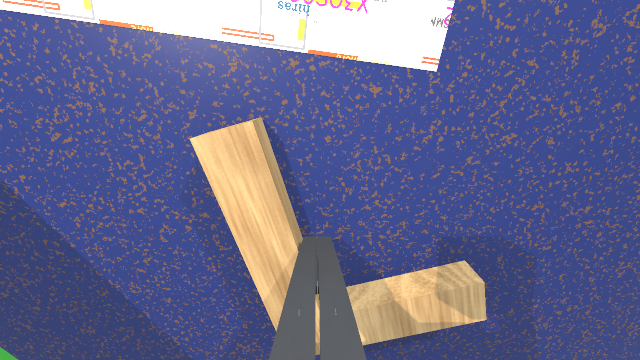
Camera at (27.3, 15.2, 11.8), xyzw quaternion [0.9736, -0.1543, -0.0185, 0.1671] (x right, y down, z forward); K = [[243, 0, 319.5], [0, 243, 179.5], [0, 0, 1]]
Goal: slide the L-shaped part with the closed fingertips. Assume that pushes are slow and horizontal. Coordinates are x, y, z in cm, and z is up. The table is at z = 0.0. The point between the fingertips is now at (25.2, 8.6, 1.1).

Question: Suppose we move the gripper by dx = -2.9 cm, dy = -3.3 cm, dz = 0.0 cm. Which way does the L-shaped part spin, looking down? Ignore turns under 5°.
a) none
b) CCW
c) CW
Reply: b

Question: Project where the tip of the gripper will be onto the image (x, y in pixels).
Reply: (286, 301)

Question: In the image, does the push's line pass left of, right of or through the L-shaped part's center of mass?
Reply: Left of it

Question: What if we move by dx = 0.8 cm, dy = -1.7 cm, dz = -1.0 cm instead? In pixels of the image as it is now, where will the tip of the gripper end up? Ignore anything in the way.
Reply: (339, 250)
